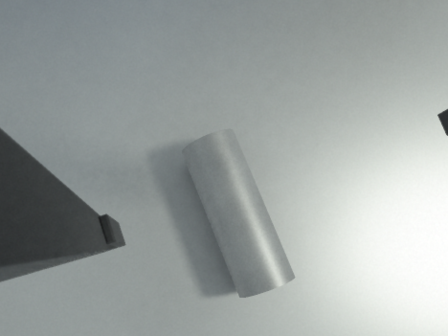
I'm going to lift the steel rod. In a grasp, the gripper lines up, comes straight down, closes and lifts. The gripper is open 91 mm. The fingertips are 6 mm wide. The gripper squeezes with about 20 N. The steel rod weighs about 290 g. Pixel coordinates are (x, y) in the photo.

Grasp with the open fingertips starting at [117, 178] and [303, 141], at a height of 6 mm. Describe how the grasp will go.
It's held firmly, and lifts cleanly.
